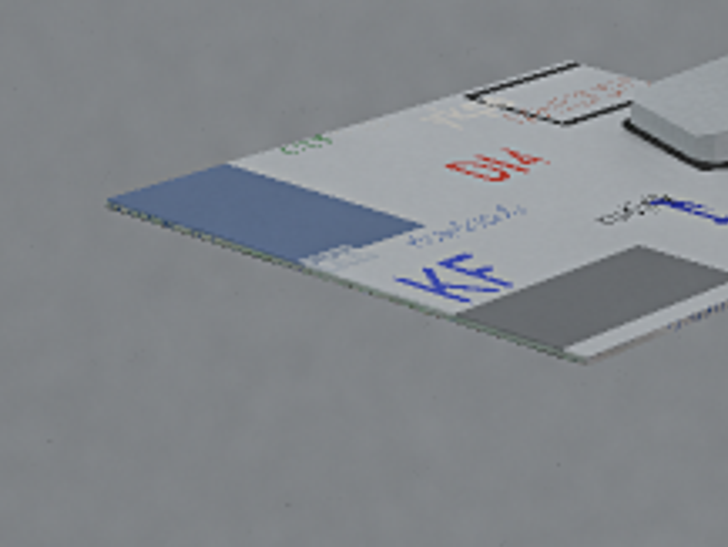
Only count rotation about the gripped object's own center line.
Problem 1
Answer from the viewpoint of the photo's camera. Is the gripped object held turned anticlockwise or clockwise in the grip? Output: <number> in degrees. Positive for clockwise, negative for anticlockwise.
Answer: -2
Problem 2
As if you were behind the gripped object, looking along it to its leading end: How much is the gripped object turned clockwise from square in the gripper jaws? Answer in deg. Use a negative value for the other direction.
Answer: 2
